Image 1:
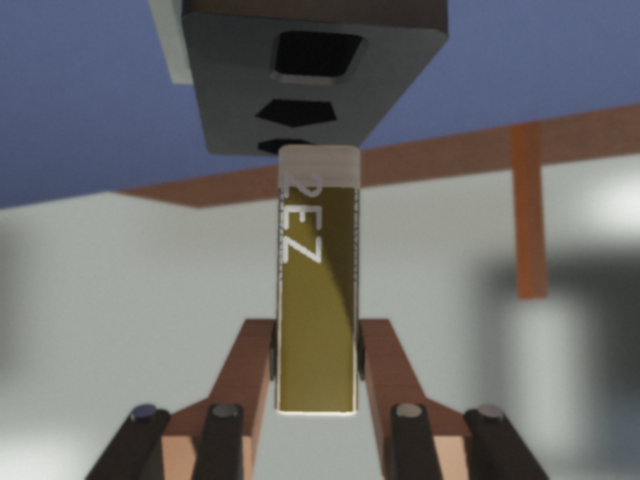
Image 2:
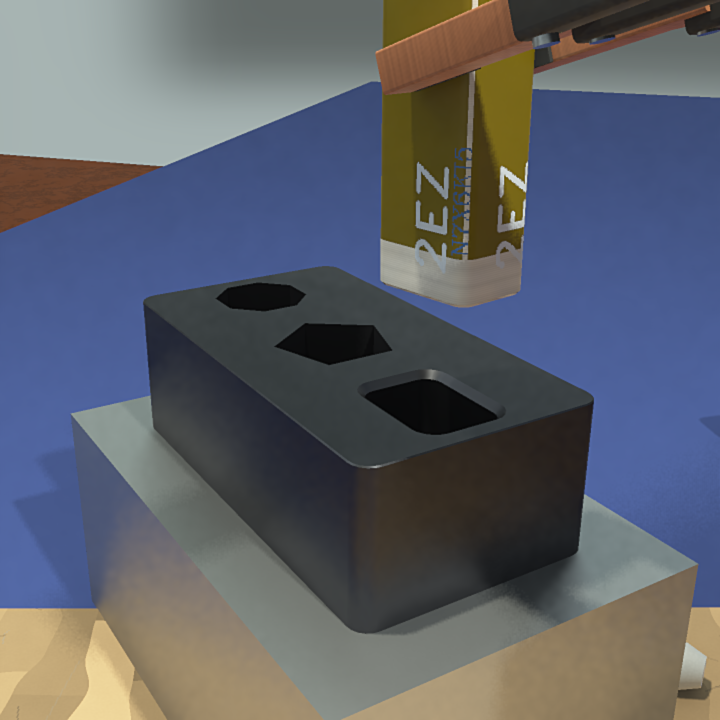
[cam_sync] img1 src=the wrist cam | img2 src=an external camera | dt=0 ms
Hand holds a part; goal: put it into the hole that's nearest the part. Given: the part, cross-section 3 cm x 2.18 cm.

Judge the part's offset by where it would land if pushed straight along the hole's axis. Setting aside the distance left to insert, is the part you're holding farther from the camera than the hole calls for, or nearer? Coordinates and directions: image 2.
Nearer

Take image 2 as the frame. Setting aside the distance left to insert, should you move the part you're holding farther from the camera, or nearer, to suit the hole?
Farther

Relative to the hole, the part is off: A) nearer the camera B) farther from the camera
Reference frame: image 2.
A

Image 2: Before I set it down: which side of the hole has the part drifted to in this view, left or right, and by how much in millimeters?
Right, 3.6 millimeters

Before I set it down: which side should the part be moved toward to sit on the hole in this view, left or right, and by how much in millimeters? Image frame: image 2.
Left, 3.6 millimeters

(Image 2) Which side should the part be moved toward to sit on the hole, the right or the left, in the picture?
left

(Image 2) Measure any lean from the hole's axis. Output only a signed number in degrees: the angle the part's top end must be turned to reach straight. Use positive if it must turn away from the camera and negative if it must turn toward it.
-2
